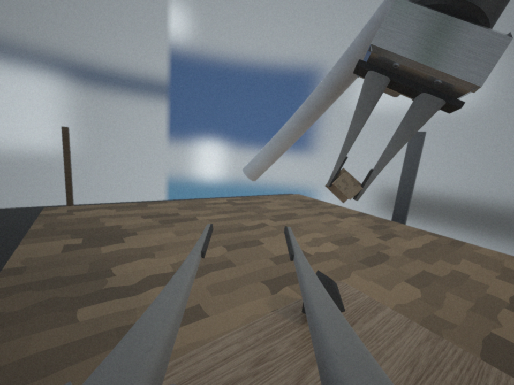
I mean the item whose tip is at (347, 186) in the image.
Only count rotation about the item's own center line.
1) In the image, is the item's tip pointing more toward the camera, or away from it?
toward
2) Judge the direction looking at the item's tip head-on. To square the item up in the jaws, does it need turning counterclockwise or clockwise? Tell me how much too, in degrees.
counterclockwise, 16 degrees
